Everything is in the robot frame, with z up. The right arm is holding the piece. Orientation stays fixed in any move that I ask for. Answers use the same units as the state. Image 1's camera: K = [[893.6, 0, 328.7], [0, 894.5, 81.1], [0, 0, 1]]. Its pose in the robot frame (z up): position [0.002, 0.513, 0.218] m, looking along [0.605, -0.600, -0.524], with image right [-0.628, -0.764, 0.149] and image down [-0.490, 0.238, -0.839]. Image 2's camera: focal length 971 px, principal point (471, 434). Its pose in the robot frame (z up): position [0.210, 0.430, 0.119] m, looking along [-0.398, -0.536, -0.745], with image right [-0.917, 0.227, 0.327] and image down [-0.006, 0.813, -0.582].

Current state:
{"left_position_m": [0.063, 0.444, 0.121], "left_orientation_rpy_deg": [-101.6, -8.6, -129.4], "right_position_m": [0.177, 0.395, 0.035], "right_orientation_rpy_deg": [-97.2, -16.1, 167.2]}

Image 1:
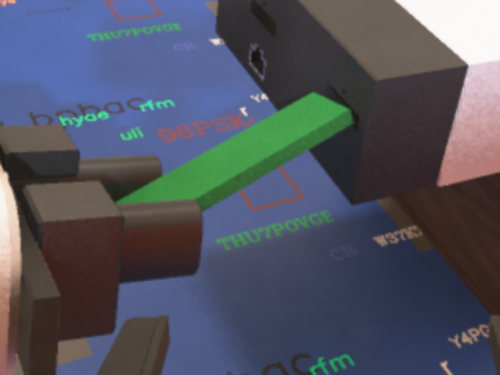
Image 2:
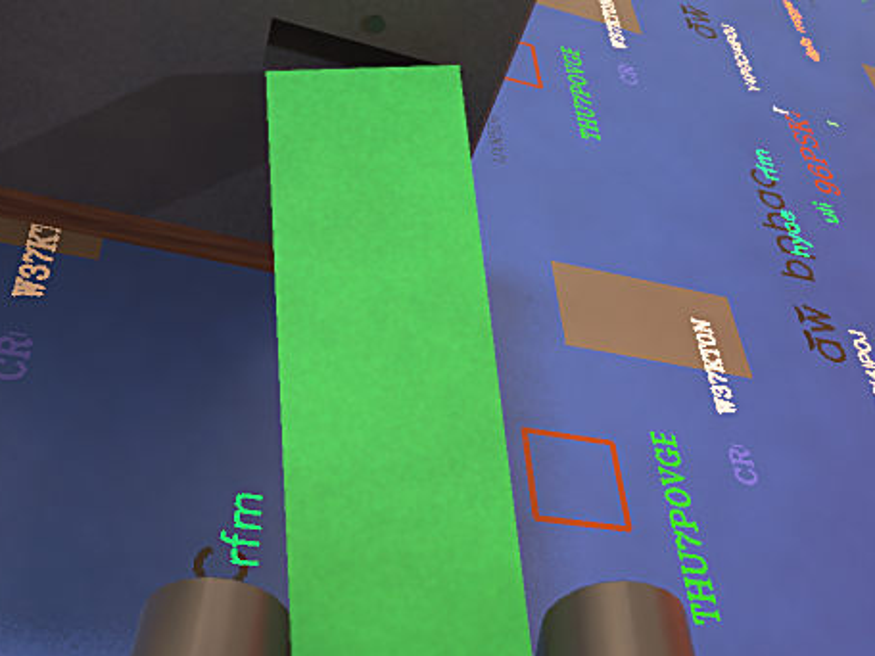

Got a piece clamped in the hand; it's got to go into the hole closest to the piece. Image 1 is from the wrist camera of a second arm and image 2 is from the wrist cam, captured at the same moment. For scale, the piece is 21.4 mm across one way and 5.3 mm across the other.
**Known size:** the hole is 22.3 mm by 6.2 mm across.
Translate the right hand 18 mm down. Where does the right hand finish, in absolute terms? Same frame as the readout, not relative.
[0.177, 0.395, 0.017]
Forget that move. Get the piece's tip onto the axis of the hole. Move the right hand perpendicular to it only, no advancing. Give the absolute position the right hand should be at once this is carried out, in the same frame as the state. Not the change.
[0.177, 0.395, 0.035]
